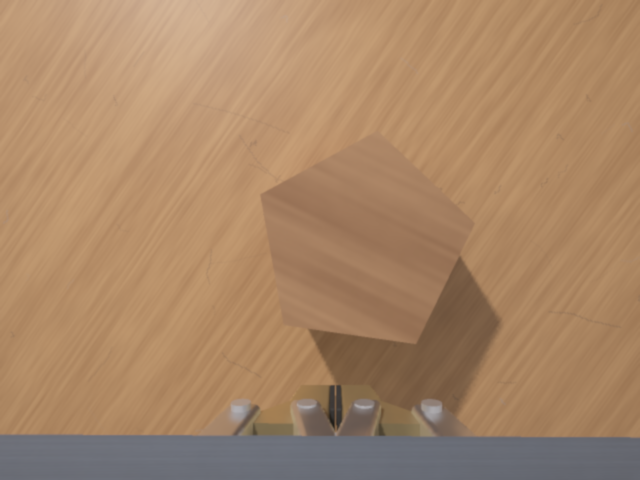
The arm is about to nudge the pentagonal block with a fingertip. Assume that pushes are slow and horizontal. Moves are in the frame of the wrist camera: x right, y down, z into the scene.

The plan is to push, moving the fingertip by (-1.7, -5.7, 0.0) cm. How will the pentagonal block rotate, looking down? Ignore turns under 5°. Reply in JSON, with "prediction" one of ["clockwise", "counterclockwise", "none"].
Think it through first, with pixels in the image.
The push goes from (335, 425) to (275, 218).
In the image, it goes mostly up.
The center of mass is at (358, 242).
The push's line passes left of the center of mass.
Pushing up, left of the center of mass, turns it clockwise.
Answer: {"prediction": "clockwise"}

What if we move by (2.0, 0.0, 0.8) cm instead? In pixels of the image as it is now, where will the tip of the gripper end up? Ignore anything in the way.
(402, 413)

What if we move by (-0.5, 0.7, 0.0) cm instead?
(316, 451)

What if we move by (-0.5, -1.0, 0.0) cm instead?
(316, 388)
